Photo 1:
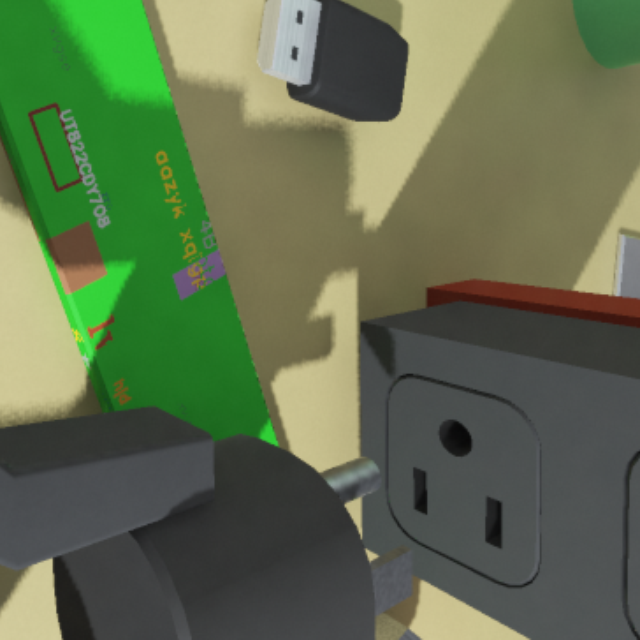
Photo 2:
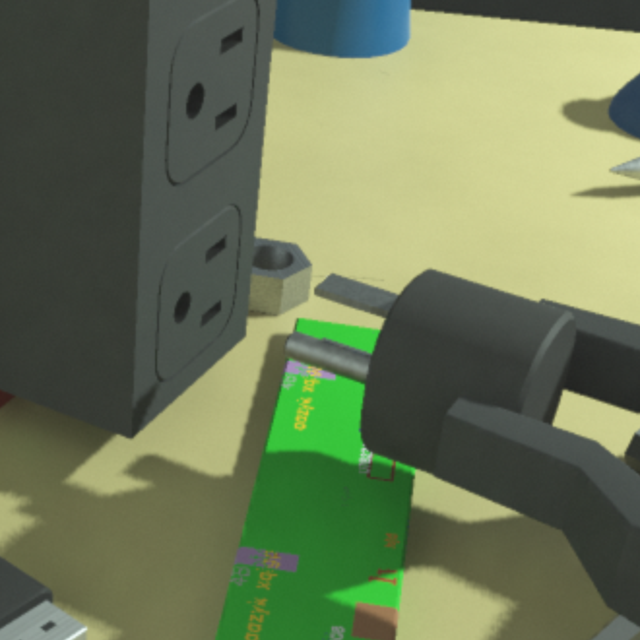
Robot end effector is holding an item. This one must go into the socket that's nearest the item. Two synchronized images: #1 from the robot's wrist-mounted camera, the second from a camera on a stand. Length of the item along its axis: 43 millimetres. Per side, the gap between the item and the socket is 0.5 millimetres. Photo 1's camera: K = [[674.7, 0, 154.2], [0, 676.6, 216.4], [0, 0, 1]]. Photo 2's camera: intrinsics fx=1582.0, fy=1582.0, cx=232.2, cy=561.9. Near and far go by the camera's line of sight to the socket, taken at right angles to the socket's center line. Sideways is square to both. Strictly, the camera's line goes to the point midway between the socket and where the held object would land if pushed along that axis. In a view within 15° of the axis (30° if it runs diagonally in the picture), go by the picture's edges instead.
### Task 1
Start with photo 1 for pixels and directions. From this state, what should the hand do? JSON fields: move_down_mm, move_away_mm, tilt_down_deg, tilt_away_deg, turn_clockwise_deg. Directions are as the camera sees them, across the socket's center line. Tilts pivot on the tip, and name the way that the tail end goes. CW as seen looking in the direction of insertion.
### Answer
{"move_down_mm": -0.1, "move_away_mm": -0.1, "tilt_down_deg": 0, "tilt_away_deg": 0, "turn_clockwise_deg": 0}
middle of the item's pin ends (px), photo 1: (370, 513)
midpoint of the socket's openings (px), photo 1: (455, 474)
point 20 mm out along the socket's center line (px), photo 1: (372, 511)
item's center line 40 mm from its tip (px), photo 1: (130, 622)
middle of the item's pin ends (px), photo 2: (304, 328)
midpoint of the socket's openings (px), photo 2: (199, 293)
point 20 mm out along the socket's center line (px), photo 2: (301, 328)
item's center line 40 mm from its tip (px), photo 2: (525, 403)
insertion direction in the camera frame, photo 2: [-0.88, -0.35, 0.33]
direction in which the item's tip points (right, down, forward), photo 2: [-0.88, -0.35, 0.33]
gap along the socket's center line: 20 mm
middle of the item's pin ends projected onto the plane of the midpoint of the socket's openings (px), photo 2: (199, 293)
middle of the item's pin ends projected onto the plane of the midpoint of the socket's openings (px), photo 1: (455, 475)
